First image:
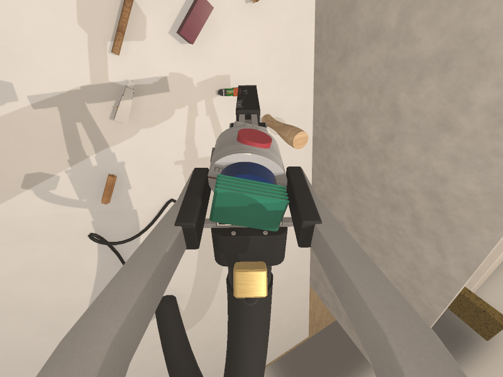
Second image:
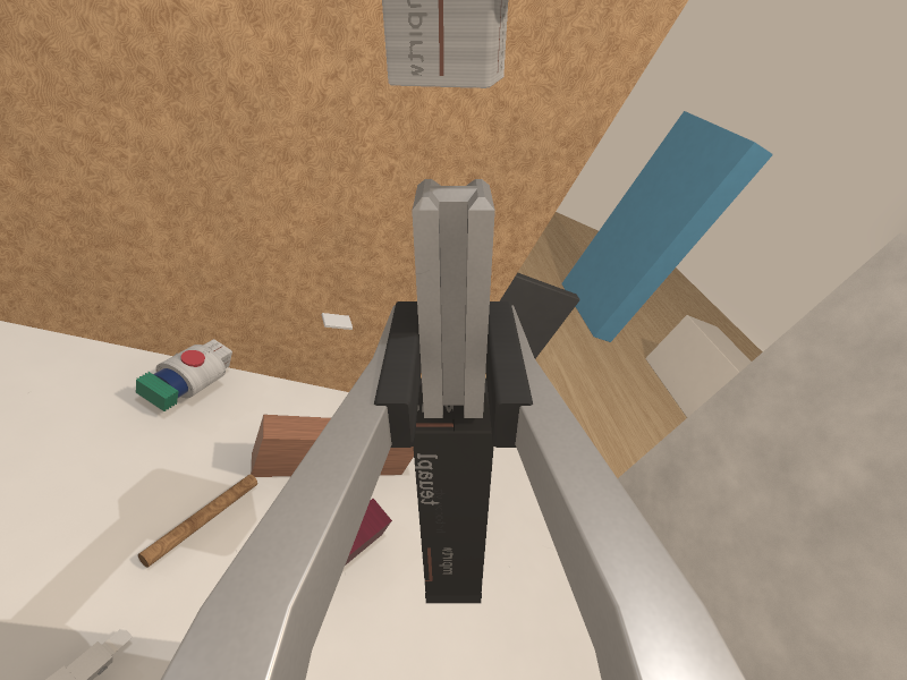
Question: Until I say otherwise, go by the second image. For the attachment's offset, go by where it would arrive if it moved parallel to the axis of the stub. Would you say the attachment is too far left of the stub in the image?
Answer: Yes
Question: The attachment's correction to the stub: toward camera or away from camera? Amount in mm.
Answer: Toward camera, 16.6 mm.
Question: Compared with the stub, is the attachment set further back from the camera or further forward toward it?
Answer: Further back
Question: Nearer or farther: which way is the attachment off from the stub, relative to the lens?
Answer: Farther
